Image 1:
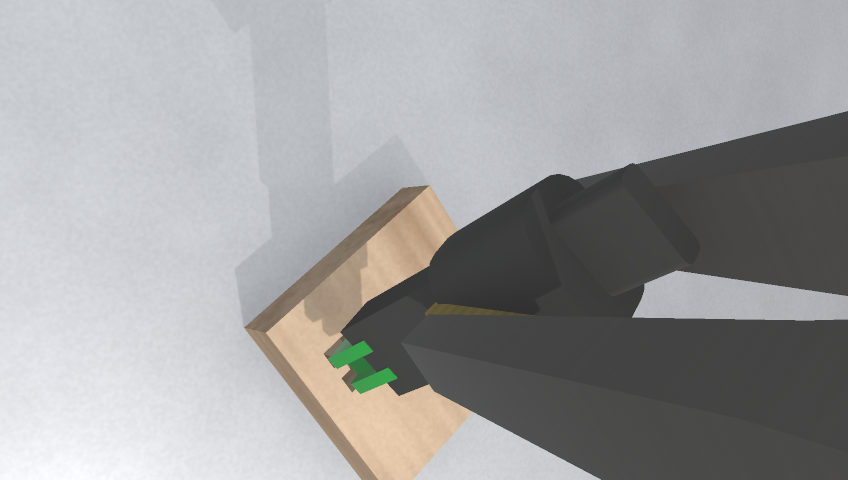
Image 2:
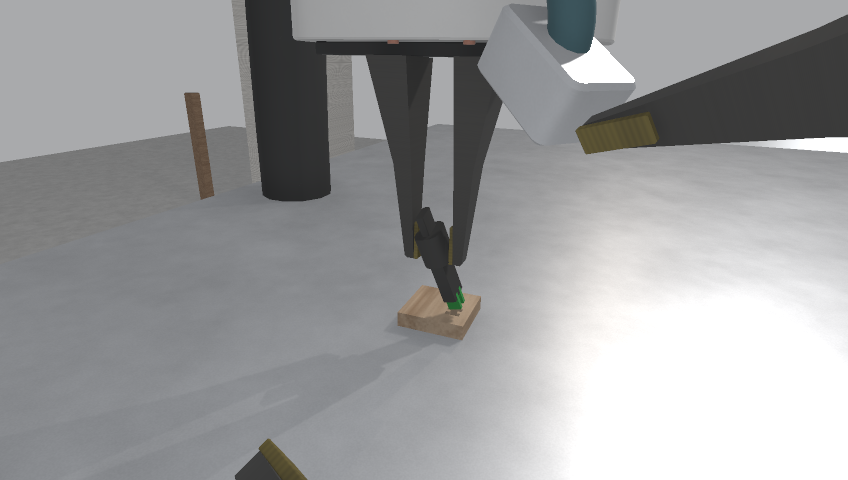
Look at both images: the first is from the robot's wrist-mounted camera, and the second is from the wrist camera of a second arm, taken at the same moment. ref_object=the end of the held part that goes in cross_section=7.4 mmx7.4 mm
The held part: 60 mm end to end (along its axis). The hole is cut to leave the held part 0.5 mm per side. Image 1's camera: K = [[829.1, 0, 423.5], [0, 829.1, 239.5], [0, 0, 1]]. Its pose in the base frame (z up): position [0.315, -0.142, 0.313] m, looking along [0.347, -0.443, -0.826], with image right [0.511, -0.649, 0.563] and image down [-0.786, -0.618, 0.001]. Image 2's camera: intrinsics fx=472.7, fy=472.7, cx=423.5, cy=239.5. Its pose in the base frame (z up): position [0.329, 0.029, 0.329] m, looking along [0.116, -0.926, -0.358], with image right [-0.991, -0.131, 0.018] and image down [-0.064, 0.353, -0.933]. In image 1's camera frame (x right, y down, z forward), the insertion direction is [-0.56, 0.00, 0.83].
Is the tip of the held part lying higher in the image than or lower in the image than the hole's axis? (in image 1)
lower
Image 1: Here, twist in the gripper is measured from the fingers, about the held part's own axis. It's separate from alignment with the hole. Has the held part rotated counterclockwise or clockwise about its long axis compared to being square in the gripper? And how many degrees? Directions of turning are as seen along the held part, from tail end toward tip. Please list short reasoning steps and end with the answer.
Across its tip, its midline runs from [340, 343] to [372, 378]
Square in the fingers, that would run from [341, 343] to [371, 378]
So it's rolled about 2° counterclockwise
Answer: counterclockwise, 2 degrees
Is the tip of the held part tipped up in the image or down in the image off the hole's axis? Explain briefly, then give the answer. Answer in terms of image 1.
Tip at [356, 361]
50 mm back along its center line: [592, 247]
If it were straight, that would be at [595, 419]
The difference has a component of 168.1 px up in the image
At about 9.37 px/mm, that's 168.1 / 9.37 = 17.9 mm
Its tail end leans asin(17.9 / 50) = 21° that way, so its tip points down in the image
Answer: down
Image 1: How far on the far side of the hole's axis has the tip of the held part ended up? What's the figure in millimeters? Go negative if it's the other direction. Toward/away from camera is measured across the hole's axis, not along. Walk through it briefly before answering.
Image 1: tip at [356, 361], hole at [356, 355]
Image 2: tip at [457, 305], hole at [453, 311]
Let g be the gap along the axis, d the offset away from image 1's camera, and s the offset downward in image 1
s ≈ 0.8 mm
In image 1 it looks 0.3 mm out along the axis: 0.51 g + 0.86 d - 0.01 s = 0.3
In image 2 it looks 3.5 mm out along the axis: 0.87 g + 0.46 d + 0.16 s = 3.5
Solving: g = 5.4 mm, d = -2.8 mm
Answer: -2.8
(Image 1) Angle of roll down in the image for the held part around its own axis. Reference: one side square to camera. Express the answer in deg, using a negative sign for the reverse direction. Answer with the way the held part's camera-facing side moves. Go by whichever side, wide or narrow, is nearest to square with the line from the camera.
+21
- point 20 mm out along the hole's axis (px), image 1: [426, 372]
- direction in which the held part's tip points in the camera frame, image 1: [-0.57, 0.36, 0.74]
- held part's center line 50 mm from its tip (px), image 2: [428, 229]
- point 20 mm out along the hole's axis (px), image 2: [455, 279]
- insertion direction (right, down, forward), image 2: [-0.02, 0.93, 0.36]
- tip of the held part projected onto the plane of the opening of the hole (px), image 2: [456, 313]
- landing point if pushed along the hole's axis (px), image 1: [339, 356]
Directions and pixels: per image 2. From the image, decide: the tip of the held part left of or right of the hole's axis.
right
